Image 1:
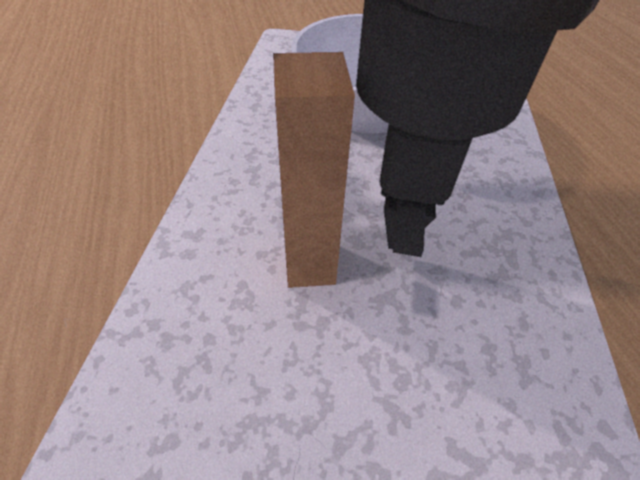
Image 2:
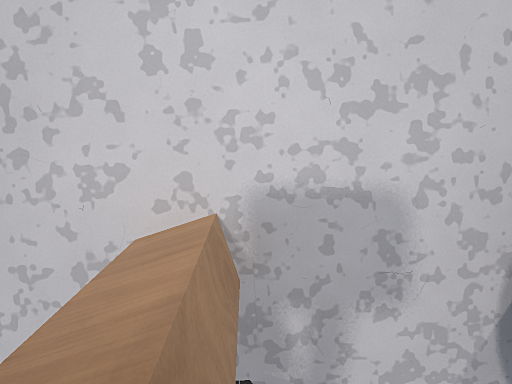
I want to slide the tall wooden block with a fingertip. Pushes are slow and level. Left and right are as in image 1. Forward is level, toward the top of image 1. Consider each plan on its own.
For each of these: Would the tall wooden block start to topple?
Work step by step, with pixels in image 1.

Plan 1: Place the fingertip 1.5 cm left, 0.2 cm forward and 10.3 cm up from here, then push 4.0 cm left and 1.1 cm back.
Center of mass: (310, 190)
Path: (401, 71) to (296, 84)
The push is 11.2 cm up, and the edge of the base is 1.4 cm past the center of mass.
Tipping takes table friction over about 0.1, and most tables have more.
Answer: Yes

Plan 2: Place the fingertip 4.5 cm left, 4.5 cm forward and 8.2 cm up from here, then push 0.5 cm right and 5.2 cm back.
Center of mass: (310, 190)
Path: (321, 66) to (333, 130)
The push is 9.1 cm up, and the edge of the base is 1.7 cm past the center of mass.
Tipping takes table friction over about 0.2, and most tables have more.
Answer: Yes
